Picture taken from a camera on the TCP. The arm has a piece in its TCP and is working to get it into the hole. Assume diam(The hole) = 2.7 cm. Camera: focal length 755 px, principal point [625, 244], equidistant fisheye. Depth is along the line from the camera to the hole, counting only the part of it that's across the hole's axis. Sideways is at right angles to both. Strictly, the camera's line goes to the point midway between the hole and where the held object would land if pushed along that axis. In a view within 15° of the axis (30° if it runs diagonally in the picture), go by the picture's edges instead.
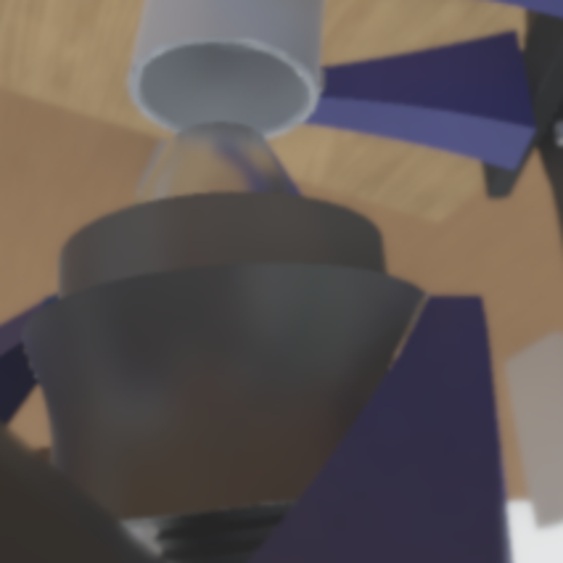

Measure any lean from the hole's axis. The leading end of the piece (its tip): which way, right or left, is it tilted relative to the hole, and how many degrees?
Left, 6°
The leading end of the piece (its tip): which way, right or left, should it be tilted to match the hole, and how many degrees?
Right, 6°
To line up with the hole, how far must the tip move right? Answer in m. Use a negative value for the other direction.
0.000
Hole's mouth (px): [222, 96]
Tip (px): [216, 148]
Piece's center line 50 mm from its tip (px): [249, 493]
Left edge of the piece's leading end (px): [166, 149]
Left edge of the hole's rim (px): [139, 88]
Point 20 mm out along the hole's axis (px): [211, 215]
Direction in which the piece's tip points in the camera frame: [-0.23, -0.93, 0.27]
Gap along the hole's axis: 0.009 m
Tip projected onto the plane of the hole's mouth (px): [222, 96]
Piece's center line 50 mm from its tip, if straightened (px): [211, 496]
